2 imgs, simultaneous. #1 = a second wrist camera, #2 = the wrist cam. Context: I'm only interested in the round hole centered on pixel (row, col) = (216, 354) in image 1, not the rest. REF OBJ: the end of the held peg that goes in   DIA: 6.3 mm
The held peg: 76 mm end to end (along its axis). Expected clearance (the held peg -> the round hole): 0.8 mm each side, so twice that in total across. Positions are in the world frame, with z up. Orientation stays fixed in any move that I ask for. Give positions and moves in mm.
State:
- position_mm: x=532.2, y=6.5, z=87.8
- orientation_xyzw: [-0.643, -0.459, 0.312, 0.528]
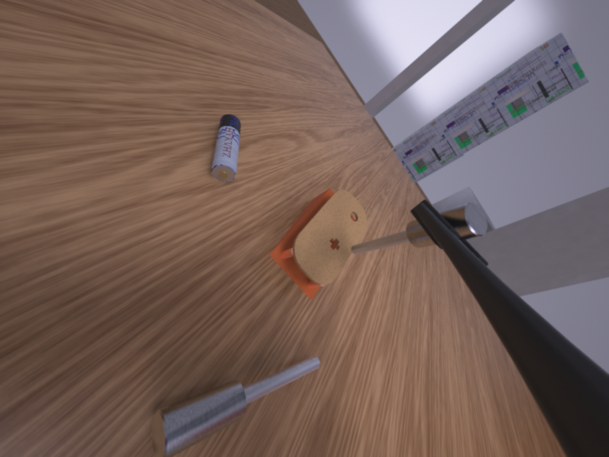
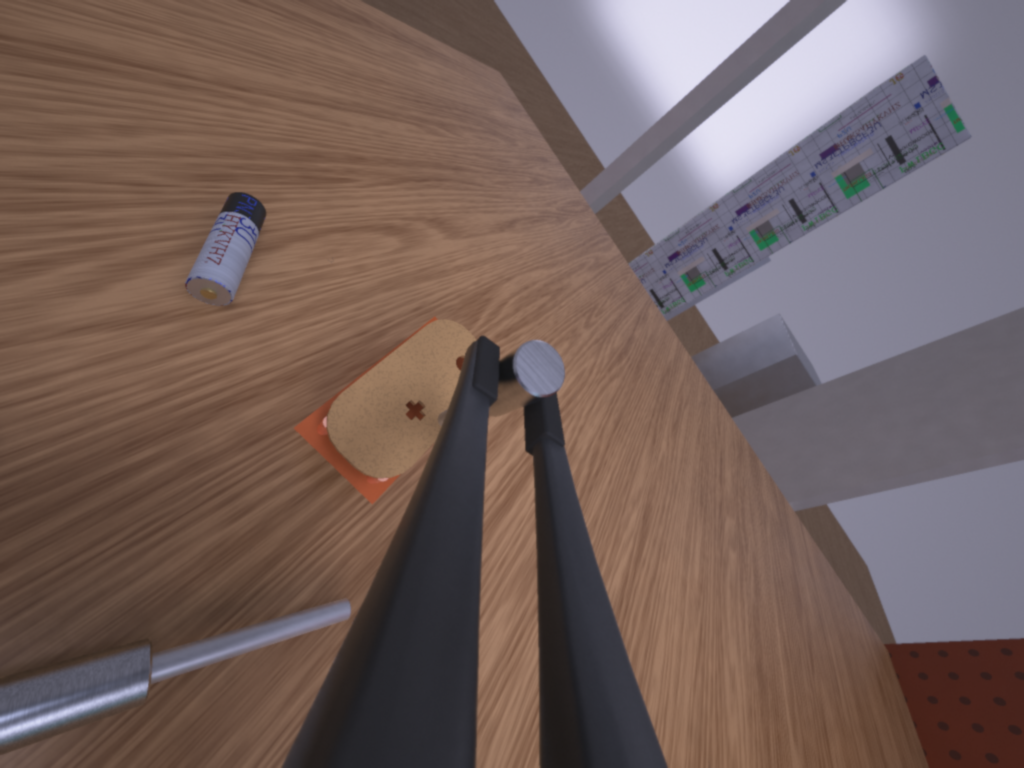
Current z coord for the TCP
87.8
